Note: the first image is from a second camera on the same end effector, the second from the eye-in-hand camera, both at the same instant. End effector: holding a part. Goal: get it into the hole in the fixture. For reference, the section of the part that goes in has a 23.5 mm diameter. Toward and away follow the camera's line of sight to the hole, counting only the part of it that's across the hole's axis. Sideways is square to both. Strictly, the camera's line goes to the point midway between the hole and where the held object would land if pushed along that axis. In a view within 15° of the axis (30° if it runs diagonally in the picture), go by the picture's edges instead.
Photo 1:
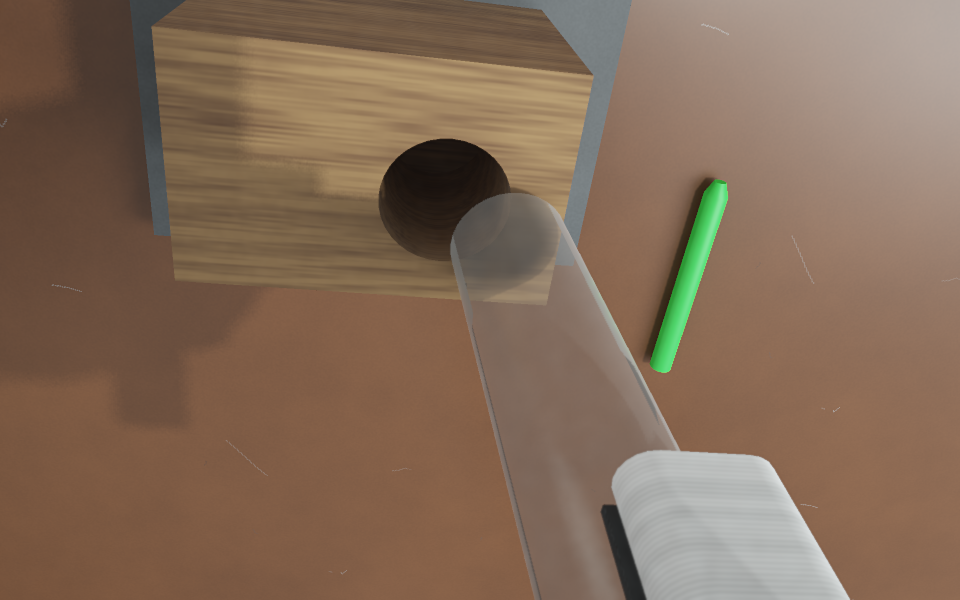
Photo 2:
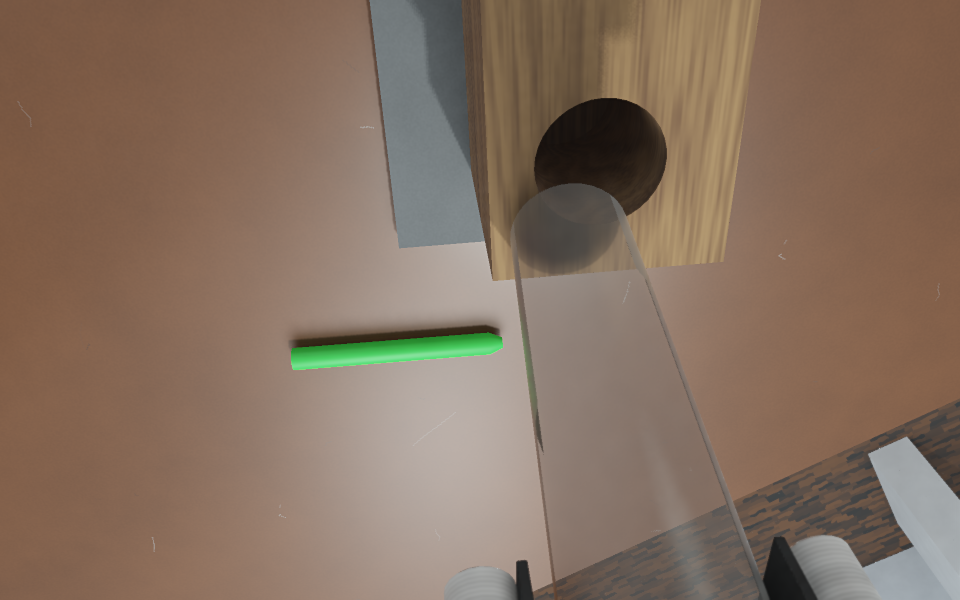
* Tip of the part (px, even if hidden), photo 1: (507, 243)
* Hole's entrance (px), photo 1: (445, 202)
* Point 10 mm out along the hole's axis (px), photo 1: (447, 224)
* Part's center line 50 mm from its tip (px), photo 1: (573, 418)
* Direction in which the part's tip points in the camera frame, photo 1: [-0.16, -0.57, 0.80]
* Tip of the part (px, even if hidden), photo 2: (568, 233)
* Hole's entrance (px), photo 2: (600, 164)
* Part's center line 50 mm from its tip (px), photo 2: (612, 413)
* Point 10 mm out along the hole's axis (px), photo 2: (612, 184)
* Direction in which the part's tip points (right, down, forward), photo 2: [-0.03, -0.60, 0.80]
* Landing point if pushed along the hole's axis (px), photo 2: (566, 228)
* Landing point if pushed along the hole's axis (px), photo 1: (506, 237)
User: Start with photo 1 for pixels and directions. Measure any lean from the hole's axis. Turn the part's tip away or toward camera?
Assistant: away
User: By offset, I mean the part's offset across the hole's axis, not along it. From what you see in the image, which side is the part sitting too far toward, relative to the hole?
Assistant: The right
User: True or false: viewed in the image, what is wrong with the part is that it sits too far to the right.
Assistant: True
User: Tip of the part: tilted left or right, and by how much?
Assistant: Left by 4°
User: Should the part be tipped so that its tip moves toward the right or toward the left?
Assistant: Its tip should move toward the right.
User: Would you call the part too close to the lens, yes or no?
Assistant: No
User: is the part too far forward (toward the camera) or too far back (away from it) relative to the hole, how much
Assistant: too far back, 10.1 mm
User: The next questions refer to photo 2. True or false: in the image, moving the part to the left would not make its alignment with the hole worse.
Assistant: False
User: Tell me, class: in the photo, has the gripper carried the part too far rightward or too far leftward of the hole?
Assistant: It has carried it too far leftward.
